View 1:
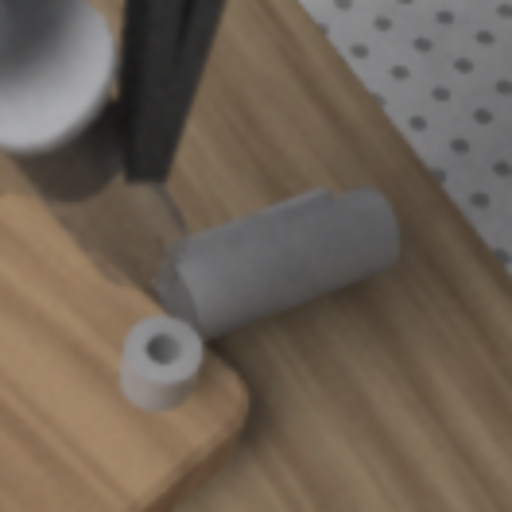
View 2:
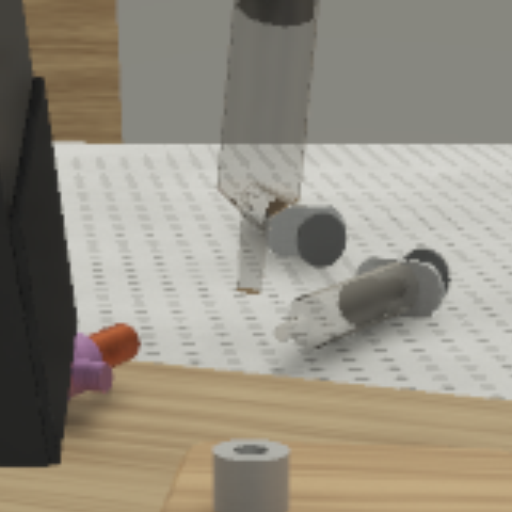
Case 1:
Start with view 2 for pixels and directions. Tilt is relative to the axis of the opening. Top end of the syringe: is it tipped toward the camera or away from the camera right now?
away
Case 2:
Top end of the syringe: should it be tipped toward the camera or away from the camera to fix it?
toward
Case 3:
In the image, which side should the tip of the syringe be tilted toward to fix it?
Right
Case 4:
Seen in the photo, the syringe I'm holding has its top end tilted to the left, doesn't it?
No
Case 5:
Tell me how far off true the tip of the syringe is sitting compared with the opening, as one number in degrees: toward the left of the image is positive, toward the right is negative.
6°
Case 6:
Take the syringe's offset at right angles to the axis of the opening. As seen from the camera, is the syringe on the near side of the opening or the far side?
far
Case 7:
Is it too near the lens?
No
